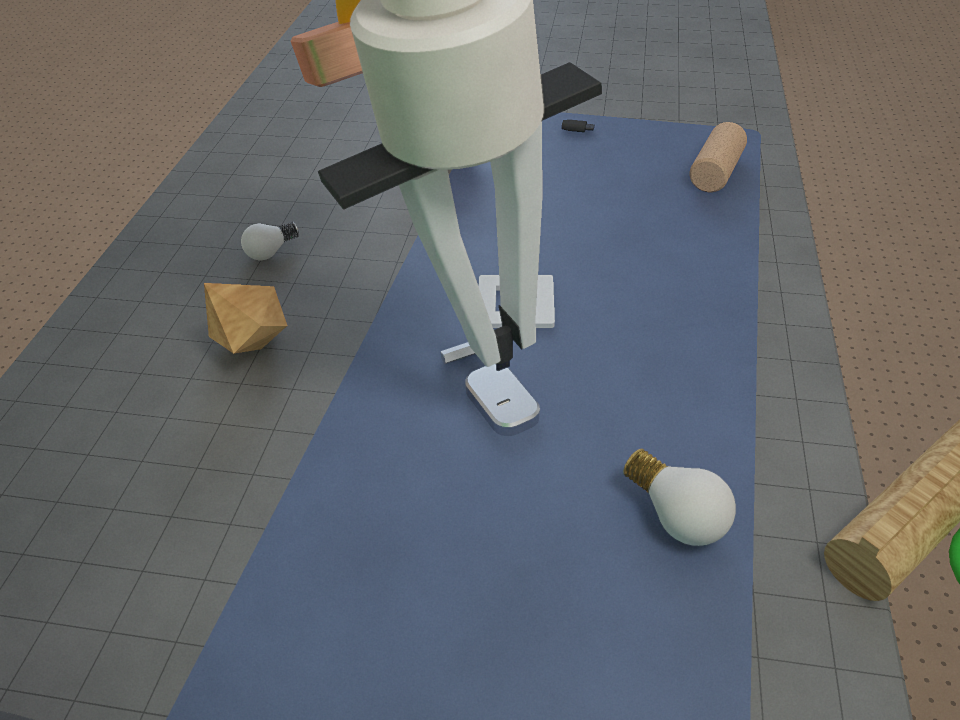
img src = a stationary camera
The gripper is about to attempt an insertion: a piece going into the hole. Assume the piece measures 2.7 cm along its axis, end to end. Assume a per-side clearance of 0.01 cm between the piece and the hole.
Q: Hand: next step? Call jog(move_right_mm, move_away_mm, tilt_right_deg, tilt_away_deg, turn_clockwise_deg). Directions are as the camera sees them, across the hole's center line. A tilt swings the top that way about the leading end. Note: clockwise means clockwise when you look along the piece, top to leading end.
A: jog(0.0, 0.0, 0, 0, 0)

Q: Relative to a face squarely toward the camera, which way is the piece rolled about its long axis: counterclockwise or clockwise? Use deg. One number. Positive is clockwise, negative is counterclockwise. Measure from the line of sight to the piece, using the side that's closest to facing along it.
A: -29
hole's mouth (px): (503, 402)
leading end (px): (502, 368)
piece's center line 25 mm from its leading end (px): (502, 333)
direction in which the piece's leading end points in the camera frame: [0.03, 0.72, 0.69]
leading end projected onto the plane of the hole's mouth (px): (503, 402)
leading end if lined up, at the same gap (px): (502, 368)
